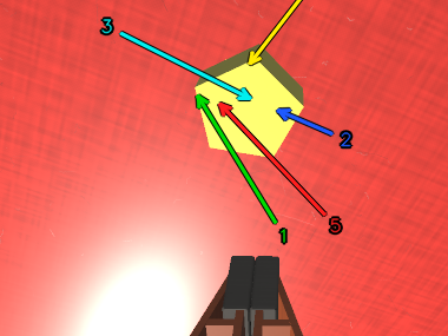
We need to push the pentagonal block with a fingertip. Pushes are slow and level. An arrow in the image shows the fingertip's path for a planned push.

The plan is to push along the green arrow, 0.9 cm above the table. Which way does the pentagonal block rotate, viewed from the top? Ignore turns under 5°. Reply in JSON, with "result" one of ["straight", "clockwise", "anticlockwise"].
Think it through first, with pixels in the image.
The push goes from (275, 222) to (198, 96).
In the image, it goes mostly up.
The center of mass is at (249, 103).
The push's line passes left of the center of mass.
Pushing up, left of the center of mass, turns it clockwise.
Answer: {"result": "clockwise"}
